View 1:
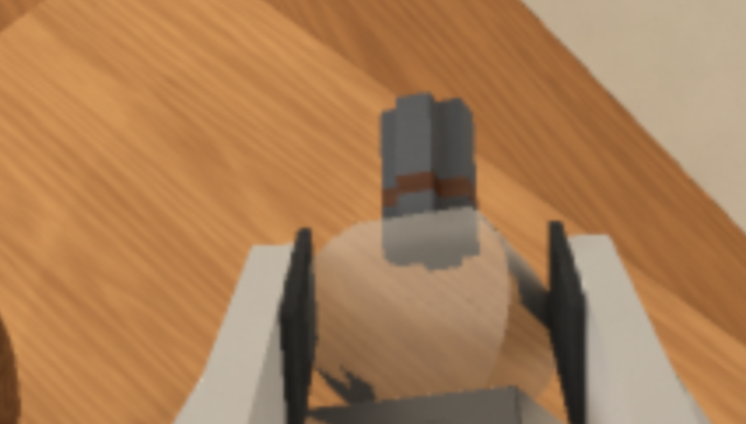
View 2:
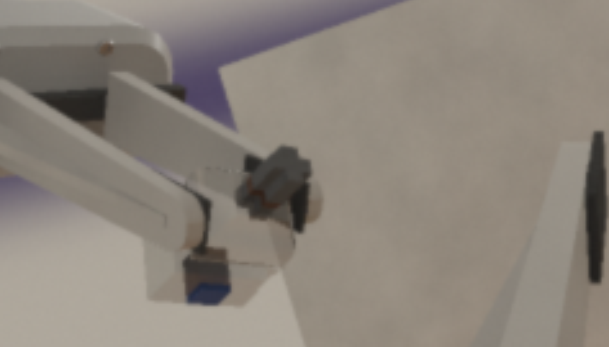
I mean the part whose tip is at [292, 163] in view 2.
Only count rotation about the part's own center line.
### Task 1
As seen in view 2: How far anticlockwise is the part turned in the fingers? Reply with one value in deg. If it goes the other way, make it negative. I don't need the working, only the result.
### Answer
-19
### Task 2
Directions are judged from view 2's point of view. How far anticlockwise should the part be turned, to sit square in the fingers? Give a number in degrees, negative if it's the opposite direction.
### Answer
19
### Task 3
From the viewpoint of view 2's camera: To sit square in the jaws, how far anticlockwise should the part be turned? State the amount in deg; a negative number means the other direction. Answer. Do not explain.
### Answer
19
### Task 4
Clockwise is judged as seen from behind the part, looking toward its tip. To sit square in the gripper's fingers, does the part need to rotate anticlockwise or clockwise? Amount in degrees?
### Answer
clockwise, 19°
